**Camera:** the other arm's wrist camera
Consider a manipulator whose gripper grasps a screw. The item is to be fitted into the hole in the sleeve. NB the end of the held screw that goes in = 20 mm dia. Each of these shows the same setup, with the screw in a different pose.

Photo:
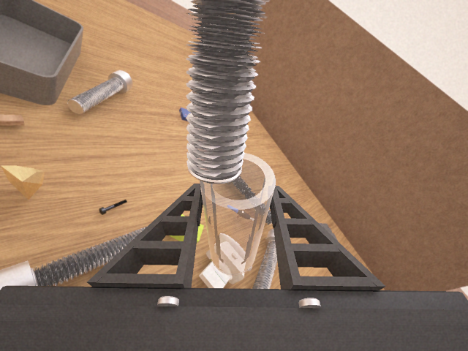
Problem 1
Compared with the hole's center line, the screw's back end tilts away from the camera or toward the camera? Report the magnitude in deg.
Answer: Away, 14 deg

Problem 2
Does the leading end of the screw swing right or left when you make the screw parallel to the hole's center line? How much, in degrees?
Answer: Right, 6 deg
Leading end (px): (214,169)
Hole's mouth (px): (237,177)

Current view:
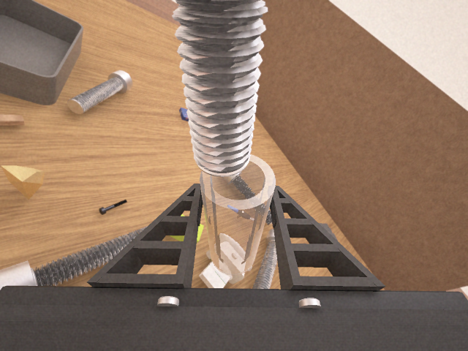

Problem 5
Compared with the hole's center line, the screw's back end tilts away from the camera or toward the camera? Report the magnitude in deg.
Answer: 0 deg

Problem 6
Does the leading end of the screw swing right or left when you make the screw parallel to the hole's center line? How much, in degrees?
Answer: 0 deg
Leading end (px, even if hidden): (222,157)
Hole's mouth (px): (237,177)

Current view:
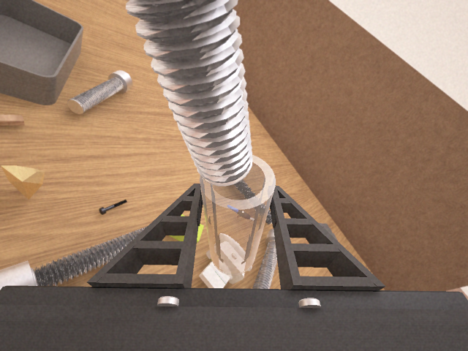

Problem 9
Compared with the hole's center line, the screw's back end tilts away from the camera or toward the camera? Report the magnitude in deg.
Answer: Toward, 6 deg

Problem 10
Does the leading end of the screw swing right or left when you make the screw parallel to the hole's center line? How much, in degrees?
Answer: Left, 9 deg
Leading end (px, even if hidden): (225,164)
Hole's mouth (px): (237,177)

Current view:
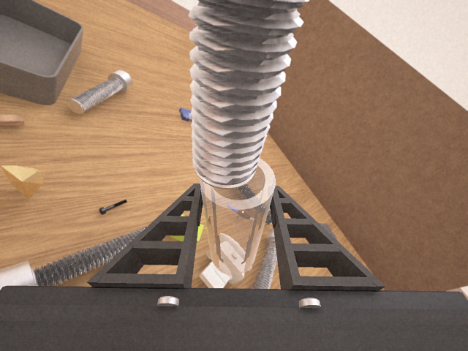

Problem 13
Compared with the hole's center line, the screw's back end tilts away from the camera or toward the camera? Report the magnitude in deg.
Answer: Toward, 1 deg

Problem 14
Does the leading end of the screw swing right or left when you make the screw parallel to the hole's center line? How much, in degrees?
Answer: Right, 6 deg
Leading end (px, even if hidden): (224,165)
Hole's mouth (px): (237,177)

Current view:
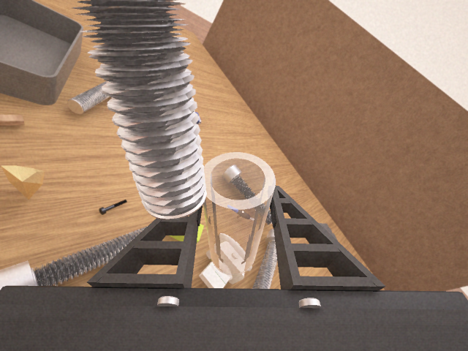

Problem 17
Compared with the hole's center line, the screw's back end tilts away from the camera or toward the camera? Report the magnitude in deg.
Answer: Away, 11 deg

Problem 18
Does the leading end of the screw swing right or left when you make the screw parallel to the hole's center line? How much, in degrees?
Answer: 0 deg
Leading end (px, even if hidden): (176,198)
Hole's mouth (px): (237,177)

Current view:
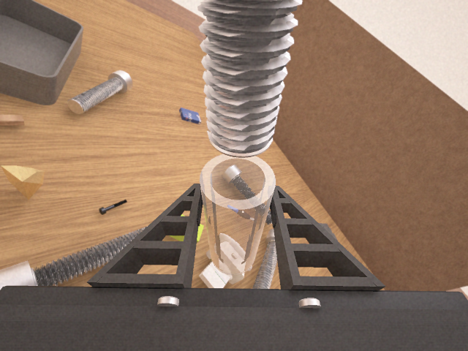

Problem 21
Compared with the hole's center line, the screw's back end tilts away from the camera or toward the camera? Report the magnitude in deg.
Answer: 0 deg

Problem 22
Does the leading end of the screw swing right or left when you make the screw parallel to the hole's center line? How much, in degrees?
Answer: 0 deg
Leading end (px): (240,137)
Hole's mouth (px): (237,177)

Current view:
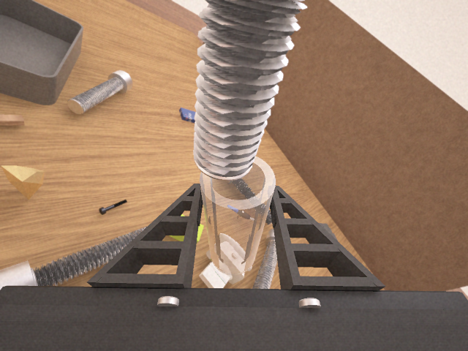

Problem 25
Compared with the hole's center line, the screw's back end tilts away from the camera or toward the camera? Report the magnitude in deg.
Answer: Away, 1 deg

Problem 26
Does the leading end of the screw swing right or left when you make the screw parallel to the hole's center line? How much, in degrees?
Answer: Right, 8 deg
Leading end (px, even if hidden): (223,159)
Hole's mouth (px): (237,177)

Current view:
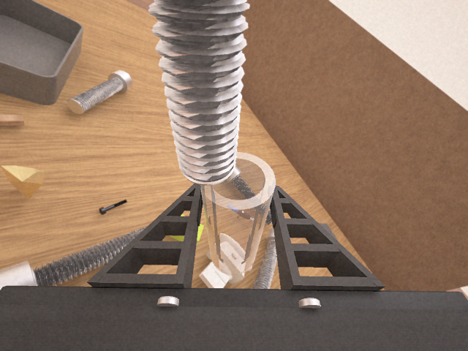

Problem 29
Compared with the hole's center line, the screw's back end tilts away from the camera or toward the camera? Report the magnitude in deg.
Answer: 0 deg

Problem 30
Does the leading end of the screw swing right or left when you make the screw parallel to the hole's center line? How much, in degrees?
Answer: Right, 2 deg
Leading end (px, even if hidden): (208,165)
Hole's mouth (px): (237,177)
